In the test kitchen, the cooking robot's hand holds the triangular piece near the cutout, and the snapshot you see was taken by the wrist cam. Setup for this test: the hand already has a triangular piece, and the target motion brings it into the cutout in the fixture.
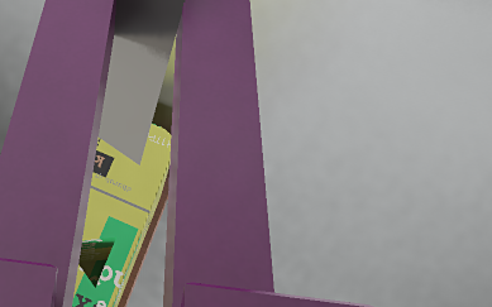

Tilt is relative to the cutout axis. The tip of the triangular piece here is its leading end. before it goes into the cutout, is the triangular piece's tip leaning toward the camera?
yes

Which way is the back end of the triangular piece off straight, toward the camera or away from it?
Away from the camera, by 10°.

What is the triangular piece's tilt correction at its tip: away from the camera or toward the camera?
The tip needs 10° away from the camera.

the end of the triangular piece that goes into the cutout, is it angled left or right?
left

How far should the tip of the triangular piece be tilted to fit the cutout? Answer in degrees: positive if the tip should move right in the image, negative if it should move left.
+3°

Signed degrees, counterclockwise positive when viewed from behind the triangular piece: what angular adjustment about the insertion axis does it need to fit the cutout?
-16

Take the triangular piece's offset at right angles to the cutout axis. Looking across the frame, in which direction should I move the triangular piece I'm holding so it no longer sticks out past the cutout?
To the left.

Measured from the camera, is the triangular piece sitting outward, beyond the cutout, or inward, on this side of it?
Outward
